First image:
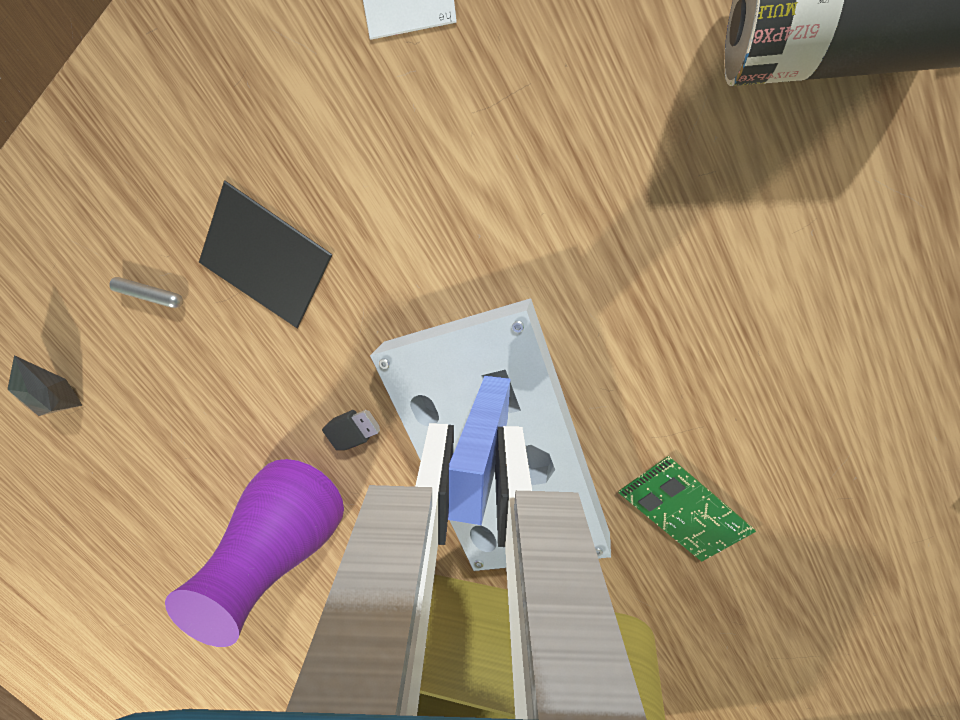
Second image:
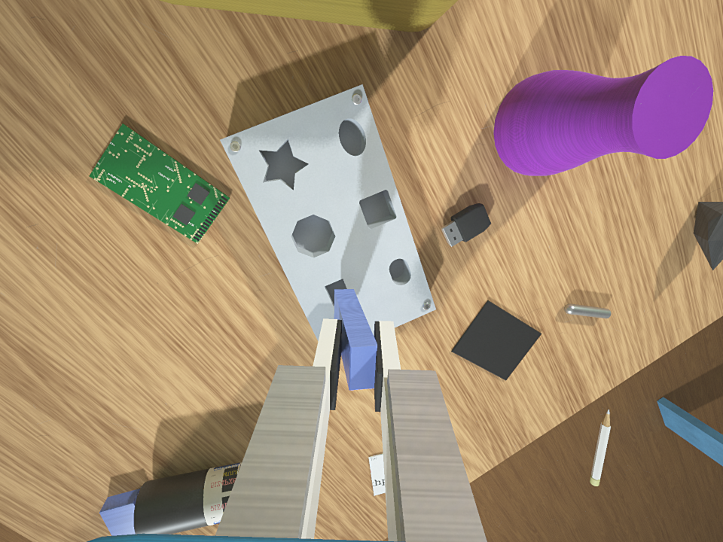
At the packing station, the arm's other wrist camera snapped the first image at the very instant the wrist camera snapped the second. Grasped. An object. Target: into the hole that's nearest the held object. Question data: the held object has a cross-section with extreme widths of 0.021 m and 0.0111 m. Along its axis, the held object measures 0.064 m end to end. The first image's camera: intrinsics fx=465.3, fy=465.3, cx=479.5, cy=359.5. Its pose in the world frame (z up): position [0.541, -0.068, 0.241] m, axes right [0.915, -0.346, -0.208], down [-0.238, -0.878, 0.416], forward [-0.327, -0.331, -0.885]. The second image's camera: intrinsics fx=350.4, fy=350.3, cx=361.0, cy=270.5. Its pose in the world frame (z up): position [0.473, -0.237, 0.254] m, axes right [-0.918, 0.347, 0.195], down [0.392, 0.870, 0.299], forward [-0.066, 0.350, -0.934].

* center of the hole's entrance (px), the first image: (501, 393)
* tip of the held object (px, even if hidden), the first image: (496, 398)
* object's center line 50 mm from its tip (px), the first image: (473, 469)
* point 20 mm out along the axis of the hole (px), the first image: (493, 416)
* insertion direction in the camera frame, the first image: [0.21, -0.42, 0.89]
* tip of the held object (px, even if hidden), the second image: (343, 305)
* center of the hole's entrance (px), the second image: (340, 297)
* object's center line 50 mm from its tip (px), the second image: (357, 350)
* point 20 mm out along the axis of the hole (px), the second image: (345, 311)
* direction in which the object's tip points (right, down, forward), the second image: [-0.17, -0.31, 0.94]
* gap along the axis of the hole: 8.1 mm
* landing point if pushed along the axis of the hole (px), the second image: (341, 300)
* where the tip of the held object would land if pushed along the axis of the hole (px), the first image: (499, 389)
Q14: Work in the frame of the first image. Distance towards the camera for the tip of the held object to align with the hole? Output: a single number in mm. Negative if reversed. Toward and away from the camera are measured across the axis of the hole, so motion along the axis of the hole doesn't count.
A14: -1.5
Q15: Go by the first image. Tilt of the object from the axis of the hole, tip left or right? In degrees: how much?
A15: left, 1°
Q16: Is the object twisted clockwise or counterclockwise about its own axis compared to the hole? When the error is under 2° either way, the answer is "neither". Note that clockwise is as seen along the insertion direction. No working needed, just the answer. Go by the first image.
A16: clockwise
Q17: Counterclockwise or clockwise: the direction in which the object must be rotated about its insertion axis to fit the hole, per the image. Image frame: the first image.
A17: counterclockwise
